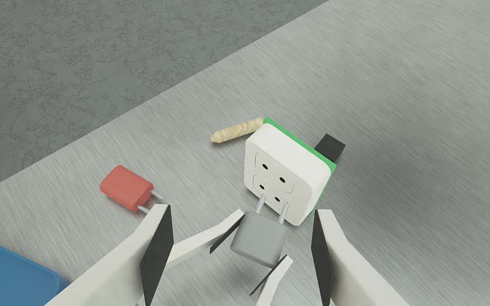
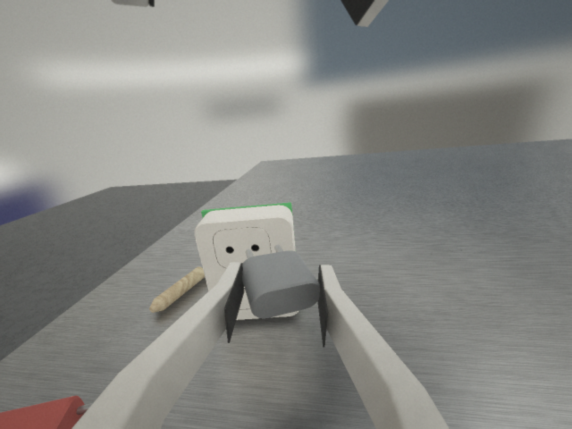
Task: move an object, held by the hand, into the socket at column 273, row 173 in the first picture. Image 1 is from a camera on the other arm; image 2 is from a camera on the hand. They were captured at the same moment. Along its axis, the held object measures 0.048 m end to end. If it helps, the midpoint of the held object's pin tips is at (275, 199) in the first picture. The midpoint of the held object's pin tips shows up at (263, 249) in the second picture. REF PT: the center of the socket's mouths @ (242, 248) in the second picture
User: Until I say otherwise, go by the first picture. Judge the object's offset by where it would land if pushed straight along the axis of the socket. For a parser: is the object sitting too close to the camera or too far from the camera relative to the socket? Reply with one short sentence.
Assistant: It is too close to the camera.
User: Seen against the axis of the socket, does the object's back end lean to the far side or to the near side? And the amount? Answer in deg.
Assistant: far side, 1°
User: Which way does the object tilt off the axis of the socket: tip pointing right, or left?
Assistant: left
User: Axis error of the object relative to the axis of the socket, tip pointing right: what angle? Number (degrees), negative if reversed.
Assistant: -20
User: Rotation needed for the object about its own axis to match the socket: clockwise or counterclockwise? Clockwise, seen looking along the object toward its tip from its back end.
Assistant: counterclockwise
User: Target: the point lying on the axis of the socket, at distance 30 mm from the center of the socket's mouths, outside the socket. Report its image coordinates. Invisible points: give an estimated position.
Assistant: (250, 197)
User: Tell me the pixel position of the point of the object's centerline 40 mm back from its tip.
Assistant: (256, 247)
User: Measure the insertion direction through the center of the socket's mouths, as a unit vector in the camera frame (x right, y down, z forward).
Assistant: [0.66, -0.62, 0.41]
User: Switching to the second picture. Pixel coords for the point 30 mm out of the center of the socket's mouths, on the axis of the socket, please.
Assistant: (234, 272)
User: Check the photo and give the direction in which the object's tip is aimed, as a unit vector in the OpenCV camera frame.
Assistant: [-0.32, -0.42, 0.85]
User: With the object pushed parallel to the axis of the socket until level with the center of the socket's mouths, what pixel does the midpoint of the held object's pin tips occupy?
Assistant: (265, 234)
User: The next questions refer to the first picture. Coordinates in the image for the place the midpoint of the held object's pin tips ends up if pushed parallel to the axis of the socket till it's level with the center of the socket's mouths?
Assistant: (292, 181)
